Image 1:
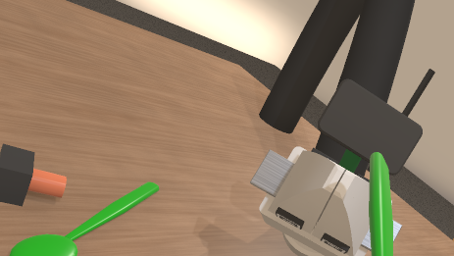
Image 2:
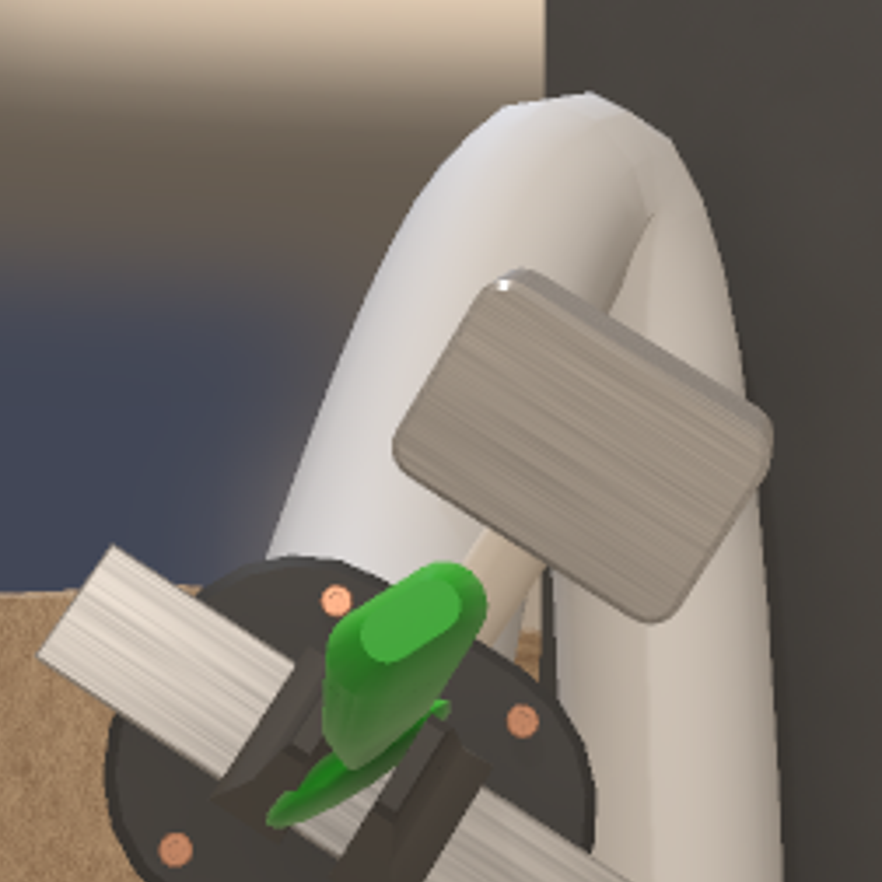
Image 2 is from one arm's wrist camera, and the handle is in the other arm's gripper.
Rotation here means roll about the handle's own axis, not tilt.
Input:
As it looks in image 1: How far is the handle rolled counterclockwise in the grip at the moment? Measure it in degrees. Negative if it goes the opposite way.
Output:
24.6
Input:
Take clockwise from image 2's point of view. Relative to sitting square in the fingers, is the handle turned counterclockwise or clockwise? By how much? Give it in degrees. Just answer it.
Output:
Clockwise, 24.6°
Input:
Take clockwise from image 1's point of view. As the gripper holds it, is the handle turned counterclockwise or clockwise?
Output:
Counterclockwise
